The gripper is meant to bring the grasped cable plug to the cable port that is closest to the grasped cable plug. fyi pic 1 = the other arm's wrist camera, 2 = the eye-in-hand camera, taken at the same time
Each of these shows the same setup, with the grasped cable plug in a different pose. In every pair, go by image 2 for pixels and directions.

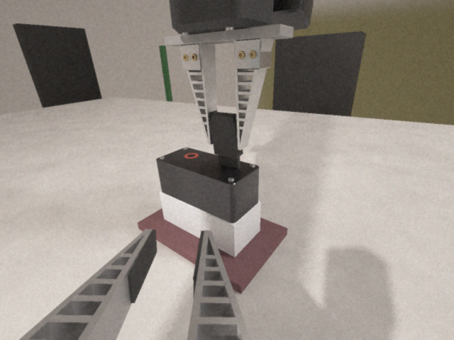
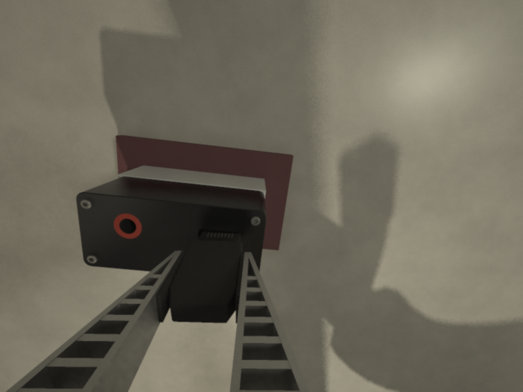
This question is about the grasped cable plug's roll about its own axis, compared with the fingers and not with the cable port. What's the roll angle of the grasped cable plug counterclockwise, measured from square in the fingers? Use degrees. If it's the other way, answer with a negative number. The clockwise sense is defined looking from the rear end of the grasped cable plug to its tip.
0

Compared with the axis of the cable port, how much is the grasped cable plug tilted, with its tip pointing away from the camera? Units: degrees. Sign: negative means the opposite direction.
-6

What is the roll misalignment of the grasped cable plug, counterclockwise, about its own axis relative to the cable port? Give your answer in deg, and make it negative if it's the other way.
+4

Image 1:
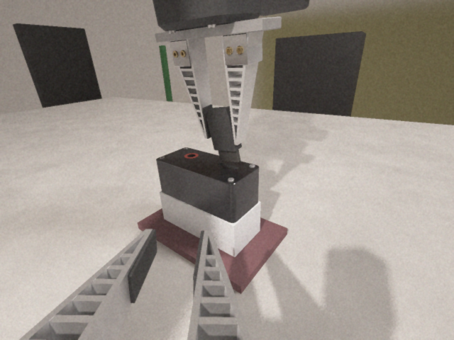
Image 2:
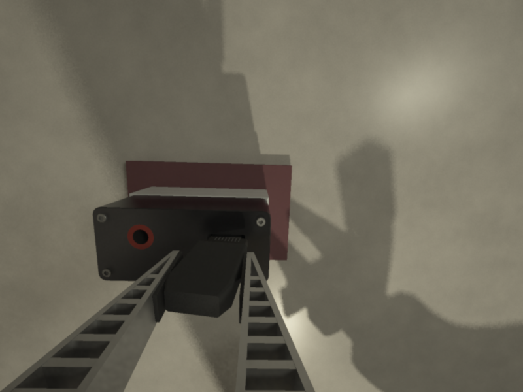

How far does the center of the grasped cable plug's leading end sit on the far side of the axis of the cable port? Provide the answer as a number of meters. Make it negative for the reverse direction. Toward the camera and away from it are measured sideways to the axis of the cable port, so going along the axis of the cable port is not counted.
-0.001

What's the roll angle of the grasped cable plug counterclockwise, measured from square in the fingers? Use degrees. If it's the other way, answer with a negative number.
0

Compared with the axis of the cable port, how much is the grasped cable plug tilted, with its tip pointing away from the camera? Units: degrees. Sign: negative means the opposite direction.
-7

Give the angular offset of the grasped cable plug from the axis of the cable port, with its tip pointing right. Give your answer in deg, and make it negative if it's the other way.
+7

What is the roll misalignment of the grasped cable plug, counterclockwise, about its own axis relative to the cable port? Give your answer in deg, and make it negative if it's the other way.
0
